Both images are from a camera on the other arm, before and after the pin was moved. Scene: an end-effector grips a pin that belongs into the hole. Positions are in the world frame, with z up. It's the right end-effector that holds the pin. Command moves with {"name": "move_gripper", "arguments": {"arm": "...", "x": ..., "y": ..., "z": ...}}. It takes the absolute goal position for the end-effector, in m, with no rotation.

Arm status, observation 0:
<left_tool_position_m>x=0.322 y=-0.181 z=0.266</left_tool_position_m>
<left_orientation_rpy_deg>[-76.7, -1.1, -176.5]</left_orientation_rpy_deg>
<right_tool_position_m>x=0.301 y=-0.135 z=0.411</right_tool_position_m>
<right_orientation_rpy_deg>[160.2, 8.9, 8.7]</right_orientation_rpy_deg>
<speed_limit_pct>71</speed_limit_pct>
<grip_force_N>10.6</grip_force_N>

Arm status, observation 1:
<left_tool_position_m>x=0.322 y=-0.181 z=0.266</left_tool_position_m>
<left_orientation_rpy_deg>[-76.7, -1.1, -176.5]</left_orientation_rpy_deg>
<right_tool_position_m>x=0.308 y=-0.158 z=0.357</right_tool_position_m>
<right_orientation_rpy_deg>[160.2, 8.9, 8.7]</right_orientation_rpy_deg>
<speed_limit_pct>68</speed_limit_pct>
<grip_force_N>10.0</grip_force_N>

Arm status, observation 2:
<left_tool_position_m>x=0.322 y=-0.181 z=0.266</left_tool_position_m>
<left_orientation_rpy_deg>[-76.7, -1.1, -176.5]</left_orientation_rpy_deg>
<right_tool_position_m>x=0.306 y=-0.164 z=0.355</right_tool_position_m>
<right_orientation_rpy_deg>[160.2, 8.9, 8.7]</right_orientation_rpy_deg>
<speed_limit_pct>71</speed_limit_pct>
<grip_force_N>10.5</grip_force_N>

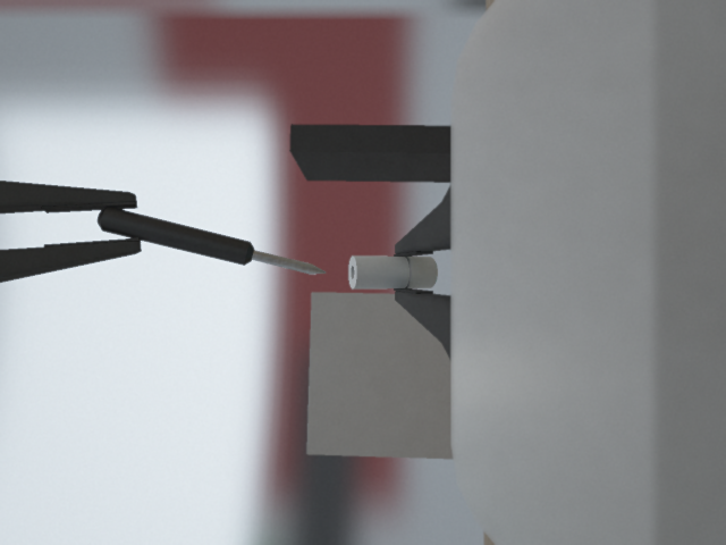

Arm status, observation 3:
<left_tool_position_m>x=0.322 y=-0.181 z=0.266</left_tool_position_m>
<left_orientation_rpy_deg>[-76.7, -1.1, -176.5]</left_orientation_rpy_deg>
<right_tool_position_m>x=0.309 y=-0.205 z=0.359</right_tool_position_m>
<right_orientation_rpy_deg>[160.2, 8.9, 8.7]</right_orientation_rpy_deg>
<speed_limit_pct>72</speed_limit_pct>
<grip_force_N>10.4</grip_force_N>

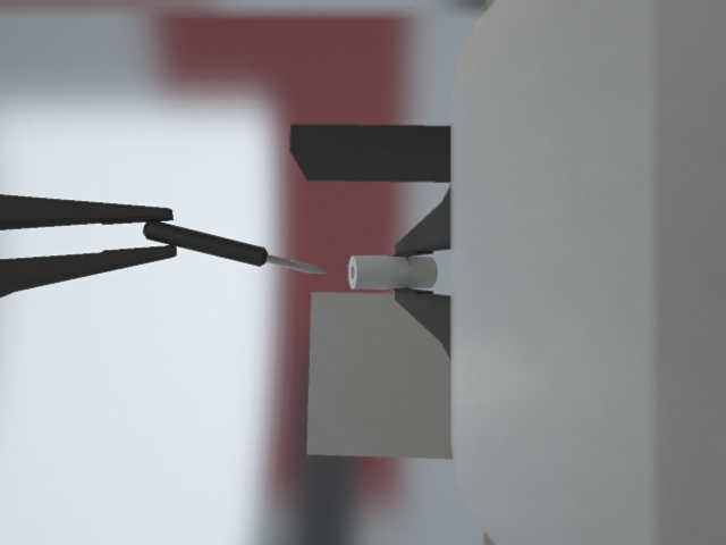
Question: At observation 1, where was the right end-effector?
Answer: x=0.308 y=-0.158 z=0.357
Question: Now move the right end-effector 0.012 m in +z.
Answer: {"name": "move_gripper", "arguments": {"arm": "right", "x": 0.309, "y": -0.205, "z": 0.371}}
